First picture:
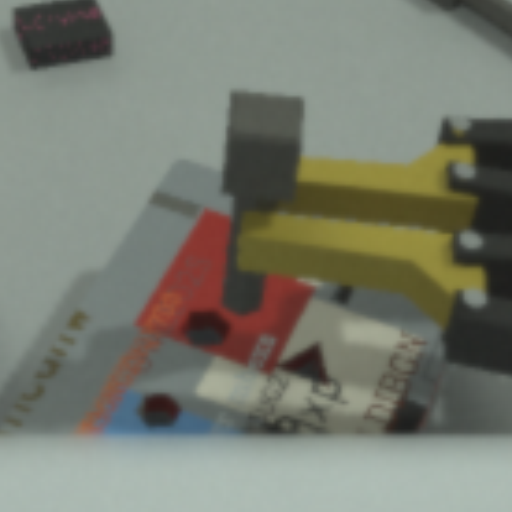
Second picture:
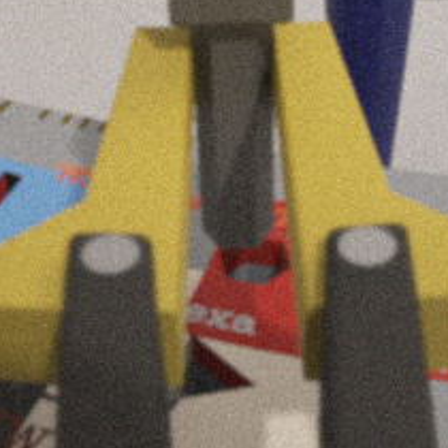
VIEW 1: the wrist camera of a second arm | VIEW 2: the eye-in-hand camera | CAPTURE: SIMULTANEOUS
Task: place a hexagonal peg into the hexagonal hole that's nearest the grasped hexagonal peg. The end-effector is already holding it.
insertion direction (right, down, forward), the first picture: [-0.03, 0.57, 0.82]
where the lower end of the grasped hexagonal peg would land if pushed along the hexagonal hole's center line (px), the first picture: (236, 338)
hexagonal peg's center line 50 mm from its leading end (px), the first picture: (265, 123)
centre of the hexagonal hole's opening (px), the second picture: (254, 258)
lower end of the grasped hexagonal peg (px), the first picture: (241, 299)
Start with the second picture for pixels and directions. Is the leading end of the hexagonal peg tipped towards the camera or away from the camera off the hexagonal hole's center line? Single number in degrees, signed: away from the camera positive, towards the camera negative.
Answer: 0
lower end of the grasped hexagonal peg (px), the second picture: (238, 227)
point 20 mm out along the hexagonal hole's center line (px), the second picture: (252, 158)
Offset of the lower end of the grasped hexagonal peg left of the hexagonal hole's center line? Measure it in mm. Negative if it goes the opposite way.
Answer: 2.3
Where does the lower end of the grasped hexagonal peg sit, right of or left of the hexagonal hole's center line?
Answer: left
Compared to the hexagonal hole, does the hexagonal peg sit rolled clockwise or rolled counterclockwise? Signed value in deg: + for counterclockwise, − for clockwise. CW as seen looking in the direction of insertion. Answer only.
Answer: 19
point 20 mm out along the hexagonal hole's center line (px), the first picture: (212, 265)
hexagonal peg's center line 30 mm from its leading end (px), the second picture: (232, 45)
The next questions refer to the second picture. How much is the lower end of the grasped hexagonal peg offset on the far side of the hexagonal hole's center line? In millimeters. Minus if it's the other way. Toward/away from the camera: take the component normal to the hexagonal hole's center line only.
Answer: -7.0
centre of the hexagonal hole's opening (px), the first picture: (205, 327)
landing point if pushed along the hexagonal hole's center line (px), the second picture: (240, 290)
